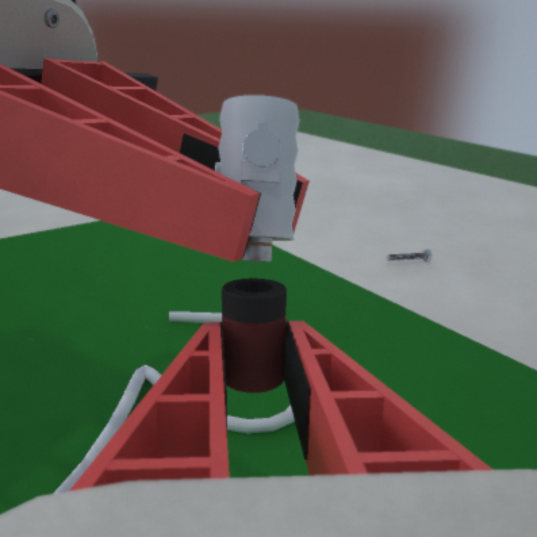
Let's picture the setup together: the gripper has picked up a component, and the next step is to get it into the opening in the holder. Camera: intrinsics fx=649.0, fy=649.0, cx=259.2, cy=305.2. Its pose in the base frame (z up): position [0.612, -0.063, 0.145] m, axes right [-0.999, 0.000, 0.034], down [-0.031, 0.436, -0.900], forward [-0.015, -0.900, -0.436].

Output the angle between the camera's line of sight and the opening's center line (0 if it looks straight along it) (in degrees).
73 degrees
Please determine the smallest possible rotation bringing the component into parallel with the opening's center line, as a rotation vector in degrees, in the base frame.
[-16, 2, 1]
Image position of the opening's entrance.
(254, 286)
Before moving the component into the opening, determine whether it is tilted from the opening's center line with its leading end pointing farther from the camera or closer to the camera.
closer
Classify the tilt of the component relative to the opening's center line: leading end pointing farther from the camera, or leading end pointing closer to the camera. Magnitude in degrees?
closer, 16 degrees
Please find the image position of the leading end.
(253, 261)
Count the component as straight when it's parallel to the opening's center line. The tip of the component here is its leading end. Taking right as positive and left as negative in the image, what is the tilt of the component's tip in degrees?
-2°
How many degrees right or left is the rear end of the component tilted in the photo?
2° right.
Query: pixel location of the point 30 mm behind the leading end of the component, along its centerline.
(259, 129)
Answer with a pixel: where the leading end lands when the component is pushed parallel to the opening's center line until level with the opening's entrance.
(253, 286)
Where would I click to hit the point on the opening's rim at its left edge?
(235, 286)
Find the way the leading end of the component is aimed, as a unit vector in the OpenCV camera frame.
[-0.04, 1.00, 0.05]
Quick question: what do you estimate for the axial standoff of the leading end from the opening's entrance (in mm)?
6.2 mm
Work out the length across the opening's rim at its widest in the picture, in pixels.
38 px
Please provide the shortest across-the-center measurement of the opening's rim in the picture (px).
11 px
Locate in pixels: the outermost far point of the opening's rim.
(254, 281)
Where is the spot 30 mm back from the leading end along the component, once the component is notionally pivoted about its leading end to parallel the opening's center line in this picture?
(255, 126)
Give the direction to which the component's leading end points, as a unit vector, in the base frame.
[0.01, 0.39, -0.92]
